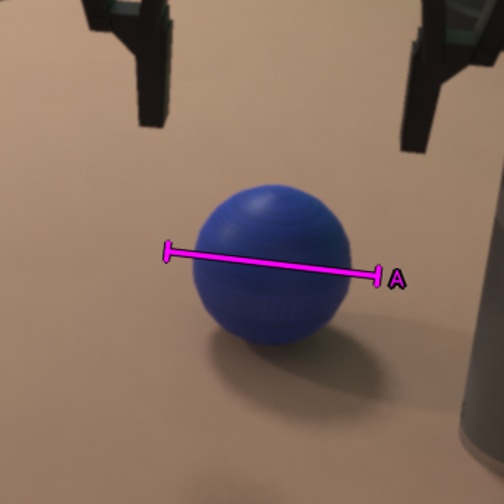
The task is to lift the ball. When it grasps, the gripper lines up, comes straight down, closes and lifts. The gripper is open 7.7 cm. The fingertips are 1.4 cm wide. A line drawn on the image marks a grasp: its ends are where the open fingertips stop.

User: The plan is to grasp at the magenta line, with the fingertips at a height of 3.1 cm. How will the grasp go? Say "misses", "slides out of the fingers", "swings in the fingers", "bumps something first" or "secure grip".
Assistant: secure grip
